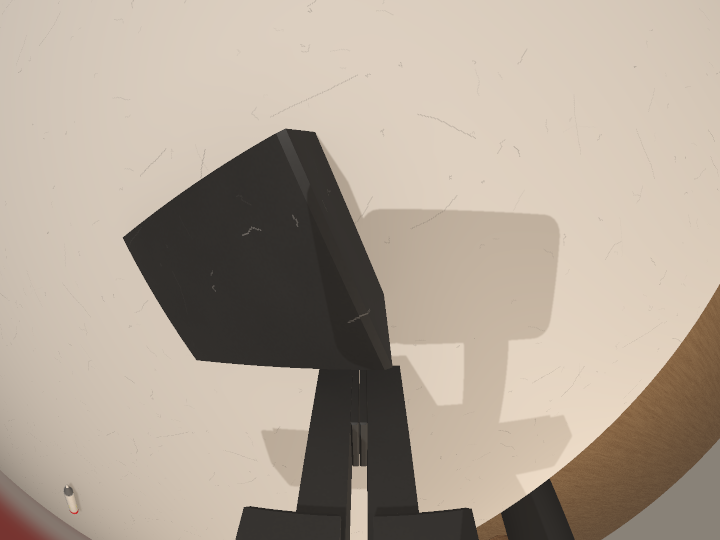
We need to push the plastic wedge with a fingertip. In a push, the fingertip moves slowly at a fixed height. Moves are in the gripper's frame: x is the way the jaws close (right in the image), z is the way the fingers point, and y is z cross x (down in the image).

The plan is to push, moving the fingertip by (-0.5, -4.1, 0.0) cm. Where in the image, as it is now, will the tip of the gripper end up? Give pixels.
(340, 279)

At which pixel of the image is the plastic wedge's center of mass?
(259, 265)

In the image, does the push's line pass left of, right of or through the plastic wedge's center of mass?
Right of it

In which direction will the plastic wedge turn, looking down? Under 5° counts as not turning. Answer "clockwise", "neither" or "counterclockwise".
counterclockwise

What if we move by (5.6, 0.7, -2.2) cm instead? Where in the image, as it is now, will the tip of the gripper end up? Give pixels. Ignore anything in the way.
(527, 433)

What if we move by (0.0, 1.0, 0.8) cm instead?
(360, 390)
